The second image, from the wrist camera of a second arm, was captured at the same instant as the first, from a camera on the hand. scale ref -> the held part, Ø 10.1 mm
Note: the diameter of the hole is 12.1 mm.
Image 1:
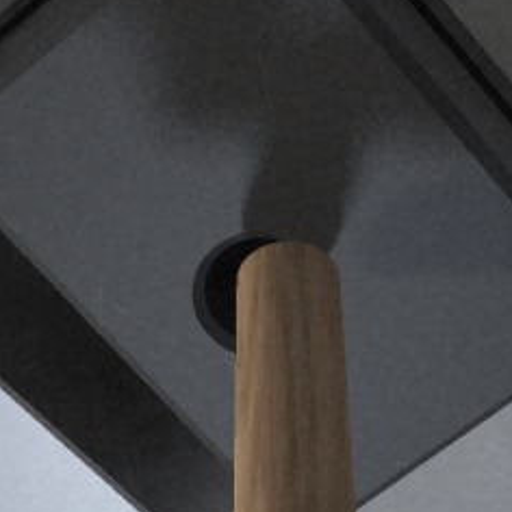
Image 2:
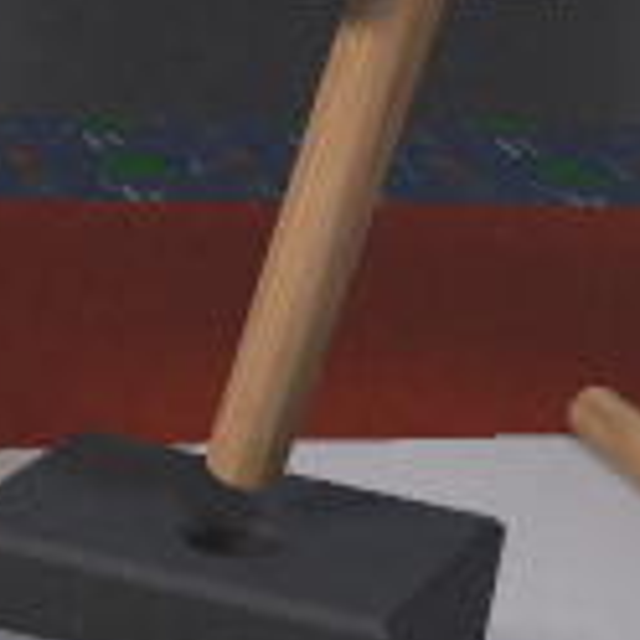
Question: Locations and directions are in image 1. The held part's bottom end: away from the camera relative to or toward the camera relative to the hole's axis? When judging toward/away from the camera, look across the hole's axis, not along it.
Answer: Toward
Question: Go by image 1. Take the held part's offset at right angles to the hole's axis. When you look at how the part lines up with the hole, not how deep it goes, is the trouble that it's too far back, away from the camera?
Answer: No
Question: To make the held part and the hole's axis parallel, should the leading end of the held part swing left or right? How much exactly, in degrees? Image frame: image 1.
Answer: Right, 3°
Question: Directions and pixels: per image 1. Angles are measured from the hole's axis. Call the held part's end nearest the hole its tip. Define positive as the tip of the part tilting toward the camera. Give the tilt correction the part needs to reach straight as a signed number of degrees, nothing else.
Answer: -16
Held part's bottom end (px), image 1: (288, 281)
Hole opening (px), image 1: (261, 295)
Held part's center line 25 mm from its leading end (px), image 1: (293, 471)
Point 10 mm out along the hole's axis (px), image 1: (258, 338)
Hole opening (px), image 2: (234, 536)
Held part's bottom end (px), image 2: (243, 466)
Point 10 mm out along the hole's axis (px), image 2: (244, 458)
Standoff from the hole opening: 7.1 mm
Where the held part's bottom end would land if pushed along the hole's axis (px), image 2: (237, 520)
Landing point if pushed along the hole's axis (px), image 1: (289, 252)
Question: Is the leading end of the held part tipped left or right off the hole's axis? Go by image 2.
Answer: Left
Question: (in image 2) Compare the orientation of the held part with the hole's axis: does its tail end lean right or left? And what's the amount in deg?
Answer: Right, 10°
